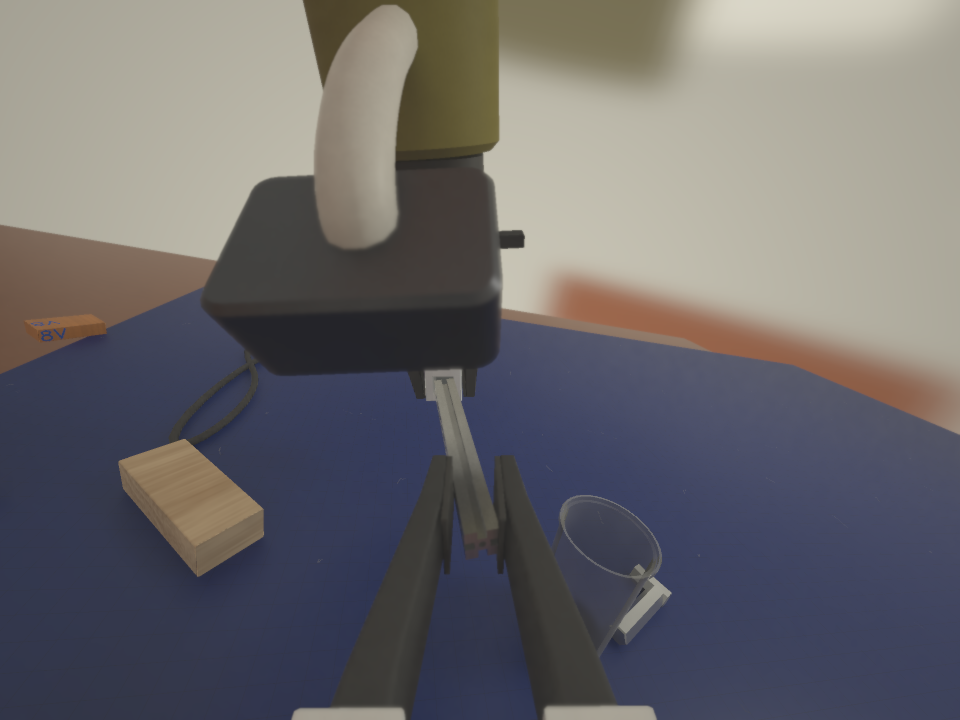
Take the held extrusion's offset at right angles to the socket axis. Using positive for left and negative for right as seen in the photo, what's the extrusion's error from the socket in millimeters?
-0.9 mm
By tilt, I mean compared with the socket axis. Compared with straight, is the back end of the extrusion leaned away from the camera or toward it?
Toward the camera
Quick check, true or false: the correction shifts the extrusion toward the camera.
False
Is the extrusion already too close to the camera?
Yes
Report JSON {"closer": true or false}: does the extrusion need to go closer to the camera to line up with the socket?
{"closer": false}
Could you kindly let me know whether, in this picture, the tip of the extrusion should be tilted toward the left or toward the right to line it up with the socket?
The tip should be tilted toward the right.
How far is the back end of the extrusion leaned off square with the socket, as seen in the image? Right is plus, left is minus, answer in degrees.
10.3°
